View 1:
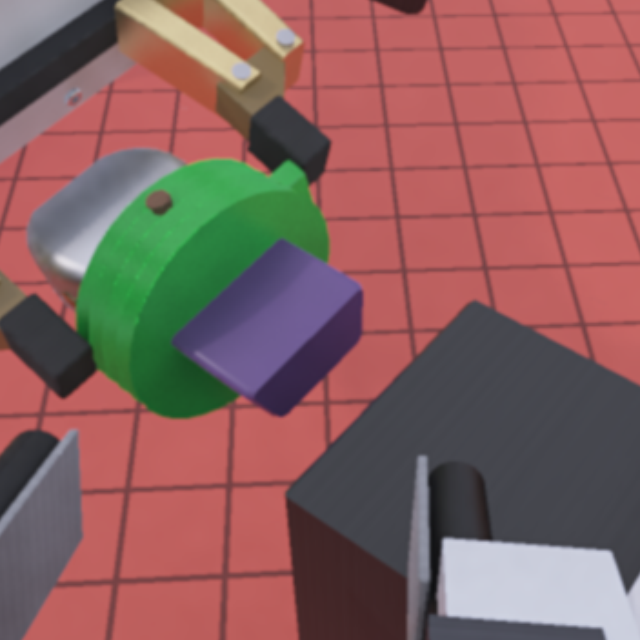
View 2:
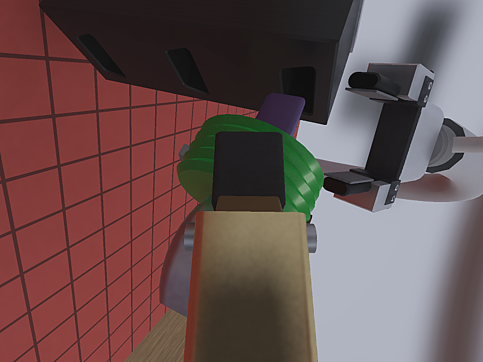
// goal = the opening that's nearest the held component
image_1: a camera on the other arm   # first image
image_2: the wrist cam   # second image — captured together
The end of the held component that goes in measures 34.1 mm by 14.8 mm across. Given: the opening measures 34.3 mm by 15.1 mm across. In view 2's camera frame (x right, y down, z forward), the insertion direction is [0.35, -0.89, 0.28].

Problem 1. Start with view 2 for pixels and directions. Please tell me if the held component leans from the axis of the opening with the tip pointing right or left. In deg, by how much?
Right, 5°
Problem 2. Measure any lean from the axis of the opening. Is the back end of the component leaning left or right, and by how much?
Left, 5°
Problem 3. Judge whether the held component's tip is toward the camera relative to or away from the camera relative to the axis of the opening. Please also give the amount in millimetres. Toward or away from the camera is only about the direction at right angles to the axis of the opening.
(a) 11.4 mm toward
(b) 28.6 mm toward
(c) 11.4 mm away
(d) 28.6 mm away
a
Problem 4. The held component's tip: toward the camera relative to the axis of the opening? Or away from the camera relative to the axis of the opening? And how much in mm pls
Toward, 11.4 mm
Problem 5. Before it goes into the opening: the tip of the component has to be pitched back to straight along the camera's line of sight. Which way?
Toward the lens
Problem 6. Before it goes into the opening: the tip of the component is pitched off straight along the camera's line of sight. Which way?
Away from the lens
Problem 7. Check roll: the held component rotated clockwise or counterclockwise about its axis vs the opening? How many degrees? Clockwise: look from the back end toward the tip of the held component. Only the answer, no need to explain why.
Clockwise, 11°
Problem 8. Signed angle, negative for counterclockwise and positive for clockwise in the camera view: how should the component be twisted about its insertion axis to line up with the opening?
-11°
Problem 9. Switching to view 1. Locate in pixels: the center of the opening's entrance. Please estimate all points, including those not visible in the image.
[370, 452]
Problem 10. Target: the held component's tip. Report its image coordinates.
[316, 359]
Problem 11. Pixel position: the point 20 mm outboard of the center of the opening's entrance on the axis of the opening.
[289, 402]
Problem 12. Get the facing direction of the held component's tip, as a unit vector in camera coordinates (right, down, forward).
[0.74, 0.45, -0.49]
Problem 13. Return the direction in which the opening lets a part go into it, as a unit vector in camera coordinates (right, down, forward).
[0.80, 0.45, -0.39]
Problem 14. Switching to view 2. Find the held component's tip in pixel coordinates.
[281, 117]
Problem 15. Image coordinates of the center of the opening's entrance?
[297, 91]
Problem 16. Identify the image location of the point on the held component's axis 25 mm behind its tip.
[257, 165]
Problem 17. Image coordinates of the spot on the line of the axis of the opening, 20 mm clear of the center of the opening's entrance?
[284, 126]
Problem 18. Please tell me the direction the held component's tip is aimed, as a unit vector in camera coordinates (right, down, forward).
[0.43, -0.84, 0.34]
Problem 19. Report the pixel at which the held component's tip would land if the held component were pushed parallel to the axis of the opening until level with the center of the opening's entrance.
[297, 75]
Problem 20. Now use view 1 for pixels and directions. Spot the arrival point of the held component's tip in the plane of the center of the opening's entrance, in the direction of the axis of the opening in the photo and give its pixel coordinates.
[406, 412]
